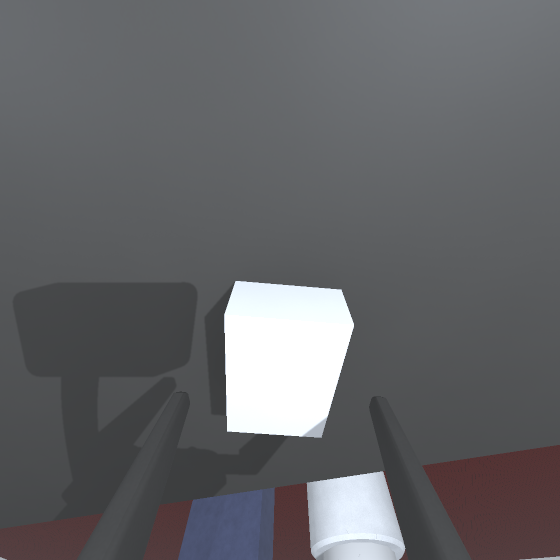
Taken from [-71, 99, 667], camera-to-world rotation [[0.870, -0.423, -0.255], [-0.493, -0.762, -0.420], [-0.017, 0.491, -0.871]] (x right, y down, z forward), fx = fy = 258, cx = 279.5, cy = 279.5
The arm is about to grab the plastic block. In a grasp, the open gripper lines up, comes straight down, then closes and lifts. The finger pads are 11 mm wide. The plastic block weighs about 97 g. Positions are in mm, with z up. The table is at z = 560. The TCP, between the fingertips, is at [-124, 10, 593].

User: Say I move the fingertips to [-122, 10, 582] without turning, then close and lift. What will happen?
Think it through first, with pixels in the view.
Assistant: Open fingertips: [199, 376] and [366, 380]
Their height above the table: 22 mm
Way in: clear.
The fingers overlap it by 5 mm from their tips.
Width at the pads: 51 mm
Once gripped, the pads press on it head-on.
Weight: about 97 g
Center of mass: [281, 364], 0 mm horizontally from the middle of where it's gripped
The pads can hold that.
Answer: It's held firmly, and lifts cleanly.
